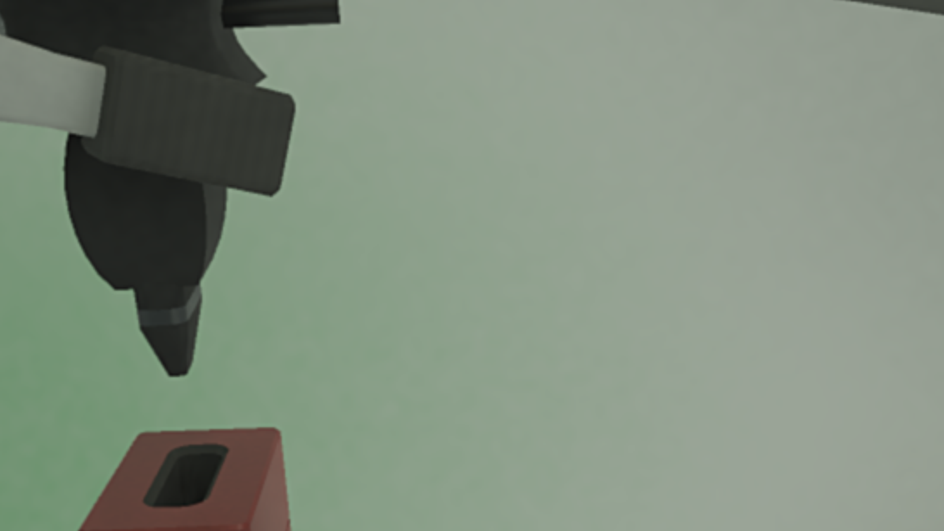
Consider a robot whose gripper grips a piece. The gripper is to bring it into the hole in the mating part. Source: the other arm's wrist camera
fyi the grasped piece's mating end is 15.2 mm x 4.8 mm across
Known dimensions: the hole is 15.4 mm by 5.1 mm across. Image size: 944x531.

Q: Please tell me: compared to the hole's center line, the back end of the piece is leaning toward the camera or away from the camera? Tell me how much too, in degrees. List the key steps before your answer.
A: If it were straight, the piece would be seen about 72° from end-on
It's seen about 75° from end-on
Its back end leans 75 - 72 = 3° away from the camera, so its tip points toward the camera
So: away, 3 degrees

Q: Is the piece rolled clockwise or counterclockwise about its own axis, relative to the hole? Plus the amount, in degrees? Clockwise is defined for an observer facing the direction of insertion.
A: counterclockwise, 4 degrees

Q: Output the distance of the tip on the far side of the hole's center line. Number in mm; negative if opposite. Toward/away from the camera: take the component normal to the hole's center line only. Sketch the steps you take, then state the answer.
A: Tip at [180, 368], hole at [187, 473]
Gap along the axis ≈ 10.7 mm
Pushed straight in, it lands at [193, 462]
Its miss has a component of 10.5 px away from the camera
Scale that way ≈ 3.48 px/mm
Offset = 10.5 / 3.48 = 3.0 mm
So: 3.0

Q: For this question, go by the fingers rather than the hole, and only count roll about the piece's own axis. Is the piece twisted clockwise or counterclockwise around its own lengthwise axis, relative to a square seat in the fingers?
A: clockwise
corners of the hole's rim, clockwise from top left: [178, 447], [223, 446], [198, 503], [147, 505]
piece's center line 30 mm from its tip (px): [135, 68]
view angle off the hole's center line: 68 degrees
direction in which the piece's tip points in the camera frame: [0.04, 0.93, 0.37]
